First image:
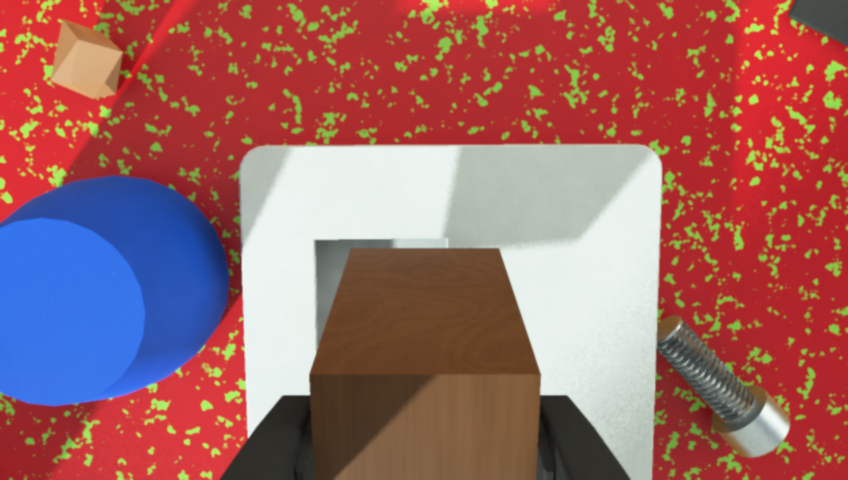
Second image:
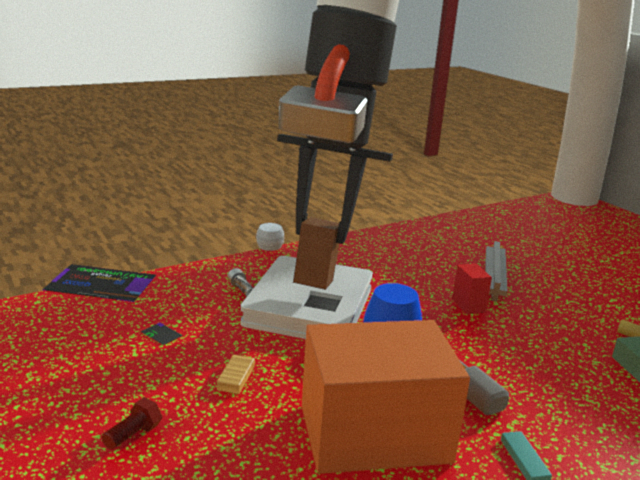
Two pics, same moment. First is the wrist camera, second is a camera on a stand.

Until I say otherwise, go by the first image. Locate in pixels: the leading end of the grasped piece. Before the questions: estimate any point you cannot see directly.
(425, 316)

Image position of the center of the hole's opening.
(381, 304)

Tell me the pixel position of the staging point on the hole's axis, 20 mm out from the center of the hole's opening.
(380, 325)

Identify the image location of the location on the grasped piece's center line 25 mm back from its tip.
(425, 376)

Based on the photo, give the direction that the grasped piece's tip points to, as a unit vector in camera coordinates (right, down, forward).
[0.00, -0.29, 0.96]

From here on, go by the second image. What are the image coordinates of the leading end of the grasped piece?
(313, 281)

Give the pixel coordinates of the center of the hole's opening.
(322, 300)

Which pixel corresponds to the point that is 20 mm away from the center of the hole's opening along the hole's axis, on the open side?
(323, 280)

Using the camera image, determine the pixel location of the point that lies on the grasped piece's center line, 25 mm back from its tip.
(317, 253)

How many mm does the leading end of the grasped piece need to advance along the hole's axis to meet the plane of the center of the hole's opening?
17 mm

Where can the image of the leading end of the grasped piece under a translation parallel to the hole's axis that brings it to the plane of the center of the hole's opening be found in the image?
(312, 299)

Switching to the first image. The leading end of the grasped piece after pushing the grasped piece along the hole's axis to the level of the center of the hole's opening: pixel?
(421, 299)

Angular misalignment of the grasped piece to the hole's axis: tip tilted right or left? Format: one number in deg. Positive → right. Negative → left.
+3

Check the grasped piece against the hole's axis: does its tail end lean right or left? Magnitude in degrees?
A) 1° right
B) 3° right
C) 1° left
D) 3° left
D

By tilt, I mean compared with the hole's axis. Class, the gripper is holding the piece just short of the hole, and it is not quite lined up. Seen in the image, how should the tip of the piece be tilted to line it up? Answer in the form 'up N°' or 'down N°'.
down 10°

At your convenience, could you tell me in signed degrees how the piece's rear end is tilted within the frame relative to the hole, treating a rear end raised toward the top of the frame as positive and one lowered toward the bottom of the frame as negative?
-10°

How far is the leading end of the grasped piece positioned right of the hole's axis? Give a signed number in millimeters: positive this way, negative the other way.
+9

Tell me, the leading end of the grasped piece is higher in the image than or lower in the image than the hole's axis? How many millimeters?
1 mm higher

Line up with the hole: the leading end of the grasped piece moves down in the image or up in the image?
Down

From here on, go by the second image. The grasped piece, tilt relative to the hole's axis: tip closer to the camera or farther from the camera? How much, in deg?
10° closer
